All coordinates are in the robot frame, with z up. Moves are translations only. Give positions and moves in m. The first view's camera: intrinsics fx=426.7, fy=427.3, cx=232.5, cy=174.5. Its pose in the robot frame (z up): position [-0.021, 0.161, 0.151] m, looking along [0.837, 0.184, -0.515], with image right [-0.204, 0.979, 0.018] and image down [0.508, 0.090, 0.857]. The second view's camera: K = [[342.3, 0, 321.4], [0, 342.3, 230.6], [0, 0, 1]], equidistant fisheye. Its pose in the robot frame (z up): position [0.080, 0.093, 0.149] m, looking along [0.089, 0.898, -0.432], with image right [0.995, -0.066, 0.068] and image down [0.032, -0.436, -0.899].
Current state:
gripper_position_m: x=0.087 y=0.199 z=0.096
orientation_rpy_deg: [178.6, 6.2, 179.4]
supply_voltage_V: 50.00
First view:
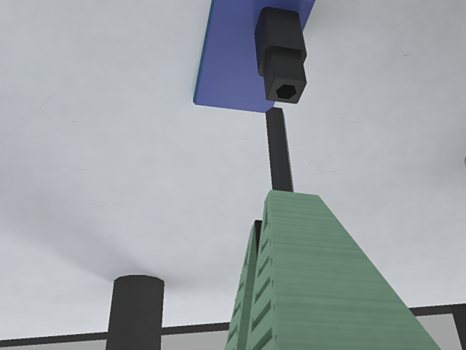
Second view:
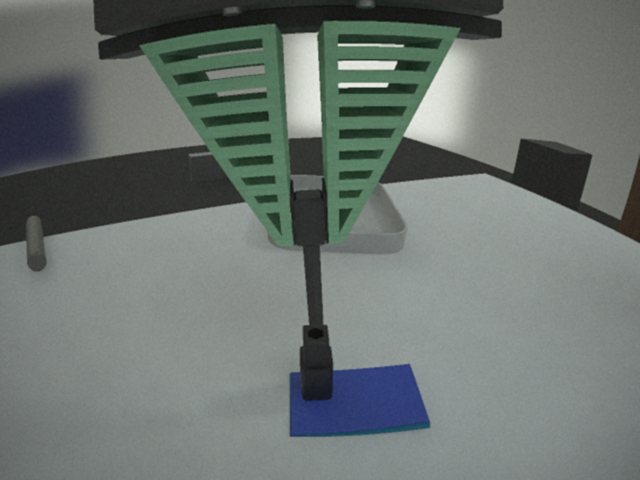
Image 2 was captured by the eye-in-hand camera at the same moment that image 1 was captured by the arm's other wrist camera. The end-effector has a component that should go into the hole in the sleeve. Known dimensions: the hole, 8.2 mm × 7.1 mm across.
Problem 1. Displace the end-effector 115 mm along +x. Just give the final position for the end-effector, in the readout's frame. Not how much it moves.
x=0.202 y=0.199 z=0.096

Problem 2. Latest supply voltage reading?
50.00 V

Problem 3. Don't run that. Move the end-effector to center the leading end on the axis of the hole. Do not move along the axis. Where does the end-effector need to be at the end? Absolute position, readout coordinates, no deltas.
x=0.087 y=0.204 z=0.096
